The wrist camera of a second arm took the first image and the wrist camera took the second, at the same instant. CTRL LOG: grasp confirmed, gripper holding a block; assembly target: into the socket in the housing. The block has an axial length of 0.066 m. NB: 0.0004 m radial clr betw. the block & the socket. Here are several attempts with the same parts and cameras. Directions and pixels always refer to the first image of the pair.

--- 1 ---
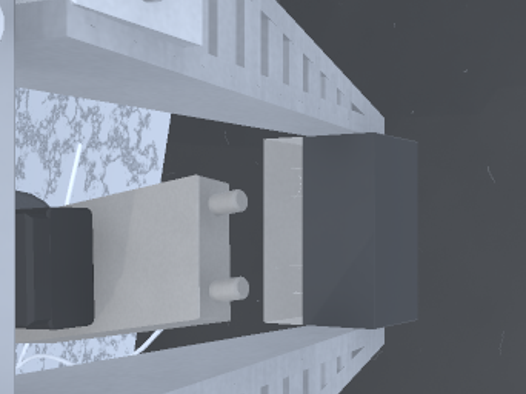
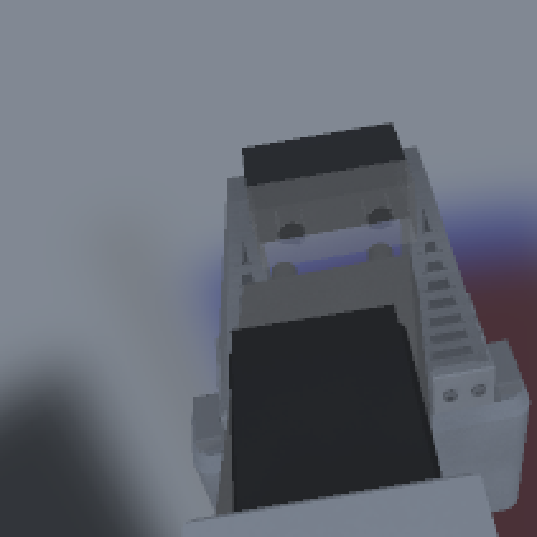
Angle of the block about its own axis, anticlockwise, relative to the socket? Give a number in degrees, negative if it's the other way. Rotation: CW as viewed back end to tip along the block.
+8.0
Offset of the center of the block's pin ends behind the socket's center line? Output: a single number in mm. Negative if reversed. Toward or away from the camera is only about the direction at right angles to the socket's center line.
+5.3
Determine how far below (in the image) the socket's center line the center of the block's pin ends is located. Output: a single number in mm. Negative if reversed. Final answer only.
+2.5
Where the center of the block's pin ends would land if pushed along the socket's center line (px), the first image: (307, 243)

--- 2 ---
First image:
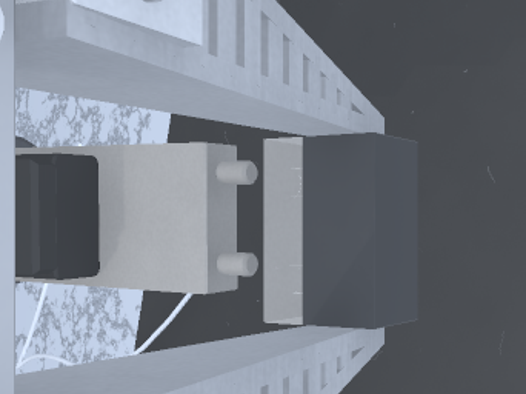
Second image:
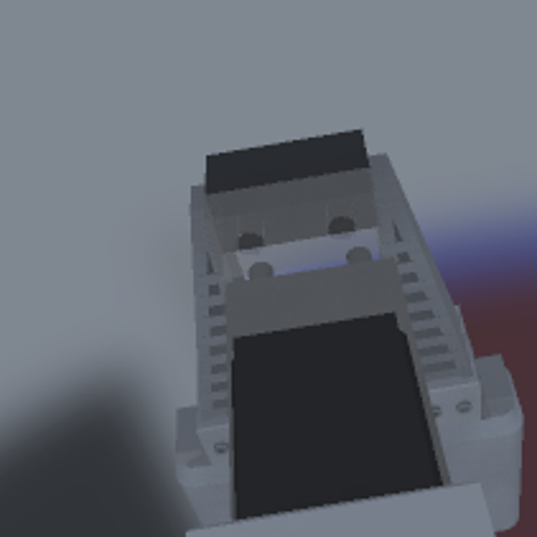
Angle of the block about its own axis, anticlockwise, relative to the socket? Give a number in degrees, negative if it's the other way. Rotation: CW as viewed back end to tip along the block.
-2.0
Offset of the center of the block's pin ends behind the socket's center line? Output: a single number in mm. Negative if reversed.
+2.2
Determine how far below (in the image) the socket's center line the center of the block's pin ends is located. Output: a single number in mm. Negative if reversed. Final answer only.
-2.4
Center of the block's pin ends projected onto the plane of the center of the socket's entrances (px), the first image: (297, 218)

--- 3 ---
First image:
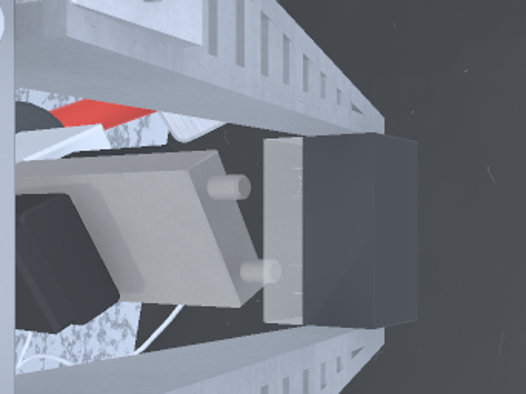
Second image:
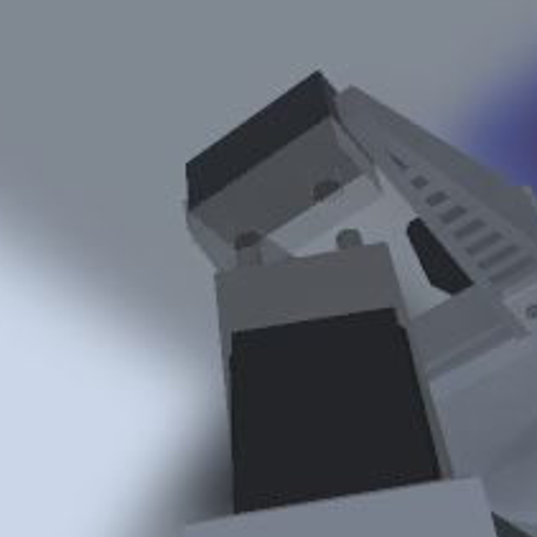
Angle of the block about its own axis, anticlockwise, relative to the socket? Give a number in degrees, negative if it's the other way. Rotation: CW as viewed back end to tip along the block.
-28.6
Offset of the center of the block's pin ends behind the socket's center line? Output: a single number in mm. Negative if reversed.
-2.1
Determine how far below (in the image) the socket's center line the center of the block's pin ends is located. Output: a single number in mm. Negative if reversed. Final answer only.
-0.1
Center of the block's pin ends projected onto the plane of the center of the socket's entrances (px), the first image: (283, 230)

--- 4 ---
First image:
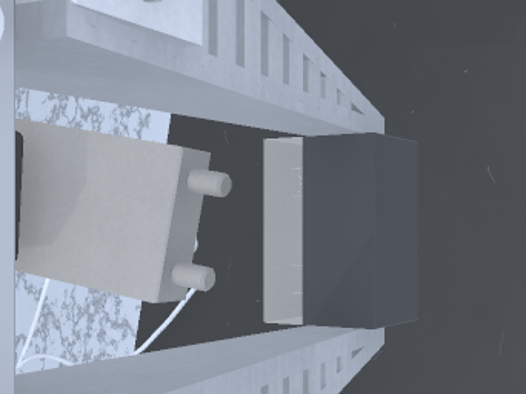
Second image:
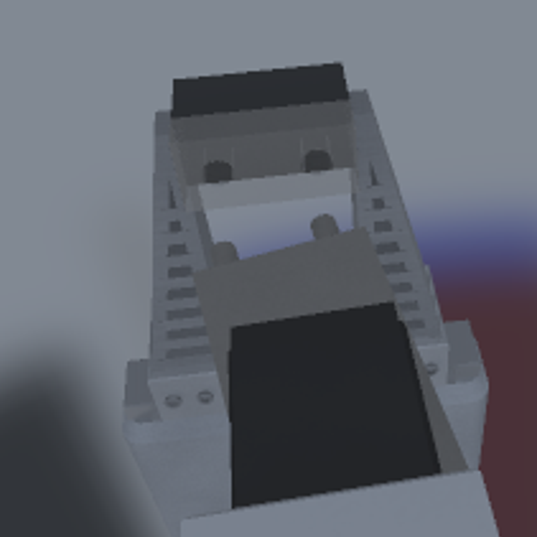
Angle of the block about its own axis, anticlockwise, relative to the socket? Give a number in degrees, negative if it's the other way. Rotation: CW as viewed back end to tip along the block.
+2.4
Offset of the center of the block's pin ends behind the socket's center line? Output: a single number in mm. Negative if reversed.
-5.0
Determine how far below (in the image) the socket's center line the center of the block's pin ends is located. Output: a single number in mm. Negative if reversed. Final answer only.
+0.4
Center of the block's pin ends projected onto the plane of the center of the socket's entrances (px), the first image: (273, 233)
